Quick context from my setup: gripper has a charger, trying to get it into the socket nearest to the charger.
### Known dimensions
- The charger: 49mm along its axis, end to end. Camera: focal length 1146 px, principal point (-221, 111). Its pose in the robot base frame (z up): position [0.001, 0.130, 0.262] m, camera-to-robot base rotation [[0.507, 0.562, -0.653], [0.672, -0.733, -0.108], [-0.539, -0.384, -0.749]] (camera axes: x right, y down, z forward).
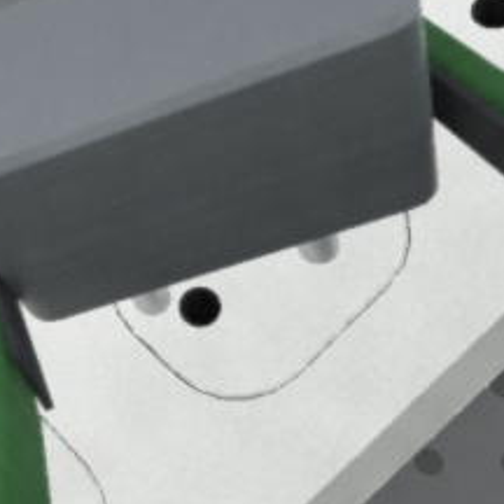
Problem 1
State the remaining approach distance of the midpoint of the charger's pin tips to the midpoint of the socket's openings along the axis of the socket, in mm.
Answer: 20.6 mm
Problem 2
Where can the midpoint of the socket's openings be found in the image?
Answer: (250, 255)
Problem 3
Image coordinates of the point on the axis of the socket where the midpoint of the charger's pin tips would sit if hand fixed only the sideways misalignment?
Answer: (210, 205)
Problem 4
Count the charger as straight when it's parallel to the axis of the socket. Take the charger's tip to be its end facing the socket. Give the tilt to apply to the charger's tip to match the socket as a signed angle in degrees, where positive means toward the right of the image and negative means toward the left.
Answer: +5°
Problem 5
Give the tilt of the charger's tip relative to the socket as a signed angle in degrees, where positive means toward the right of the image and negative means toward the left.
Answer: -5°
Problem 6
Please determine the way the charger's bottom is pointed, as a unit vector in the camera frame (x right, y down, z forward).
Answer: [0.46, 0.52, 0.72]
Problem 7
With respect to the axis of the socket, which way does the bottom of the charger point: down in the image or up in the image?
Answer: Down
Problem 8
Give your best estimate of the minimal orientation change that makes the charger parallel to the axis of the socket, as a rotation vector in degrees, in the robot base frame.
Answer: [9, 3, 0]
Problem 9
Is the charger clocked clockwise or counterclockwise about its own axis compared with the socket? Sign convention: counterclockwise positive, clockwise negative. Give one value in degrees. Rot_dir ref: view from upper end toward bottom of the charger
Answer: -26
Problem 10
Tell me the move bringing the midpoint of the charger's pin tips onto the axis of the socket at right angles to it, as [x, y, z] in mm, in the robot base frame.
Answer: [-7.8, 4.4, 0.0]
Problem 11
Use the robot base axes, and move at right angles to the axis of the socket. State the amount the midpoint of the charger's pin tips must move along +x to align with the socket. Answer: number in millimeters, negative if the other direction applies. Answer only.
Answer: -7.8
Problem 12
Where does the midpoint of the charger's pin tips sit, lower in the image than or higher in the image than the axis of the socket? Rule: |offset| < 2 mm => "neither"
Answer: Lower
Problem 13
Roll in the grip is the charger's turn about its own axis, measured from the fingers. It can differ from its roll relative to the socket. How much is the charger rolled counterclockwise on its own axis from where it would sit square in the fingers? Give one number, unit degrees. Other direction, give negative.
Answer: -8
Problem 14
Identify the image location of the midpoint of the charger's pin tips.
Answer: (234, 275)
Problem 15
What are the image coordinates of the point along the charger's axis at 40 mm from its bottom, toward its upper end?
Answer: (155, 89)
